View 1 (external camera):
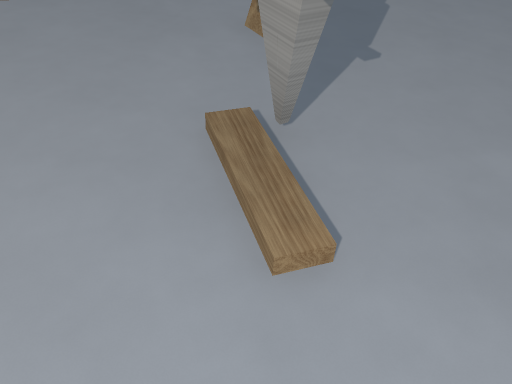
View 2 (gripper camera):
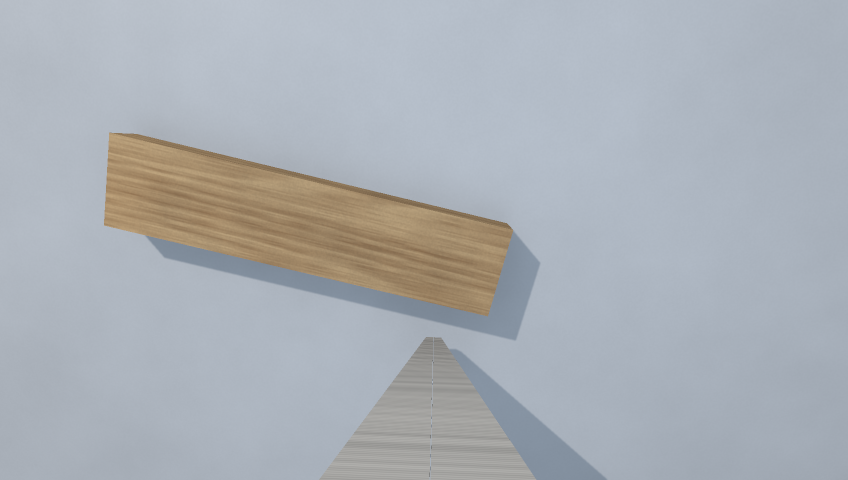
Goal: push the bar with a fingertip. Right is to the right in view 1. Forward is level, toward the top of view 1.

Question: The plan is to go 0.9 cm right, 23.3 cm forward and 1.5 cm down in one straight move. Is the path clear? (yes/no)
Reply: no
